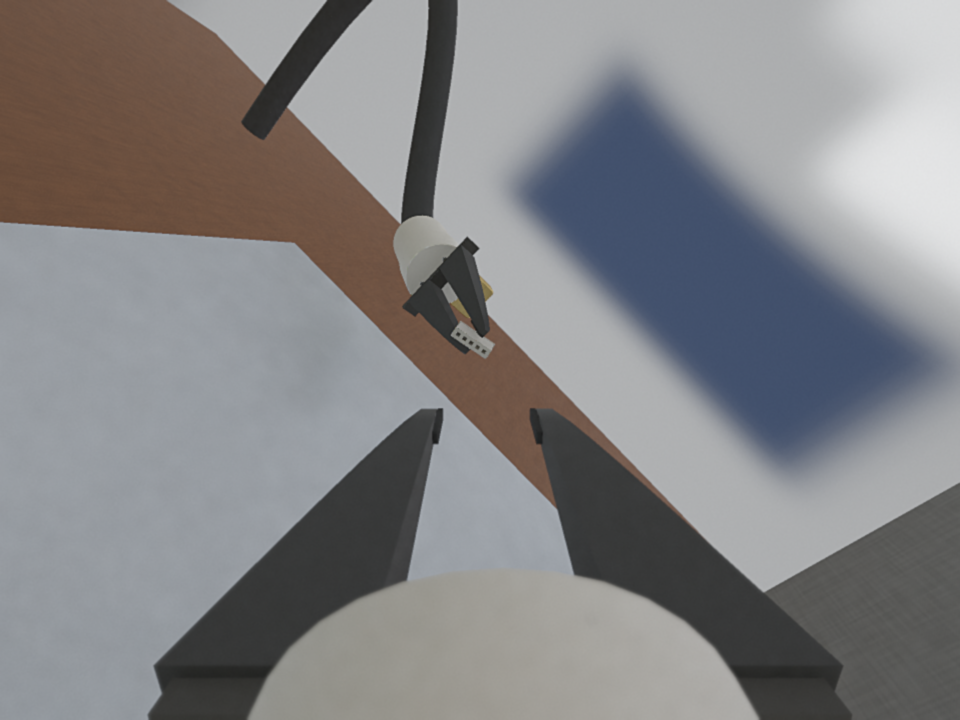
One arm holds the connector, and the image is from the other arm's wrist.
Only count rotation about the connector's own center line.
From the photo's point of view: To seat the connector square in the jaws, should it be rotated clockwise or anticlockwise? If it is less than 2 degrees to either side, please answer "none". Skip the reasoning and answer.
clockwise
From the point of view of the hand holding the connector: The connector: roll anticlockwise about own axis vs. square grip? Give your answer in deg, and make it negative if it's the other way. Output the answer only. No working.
-11
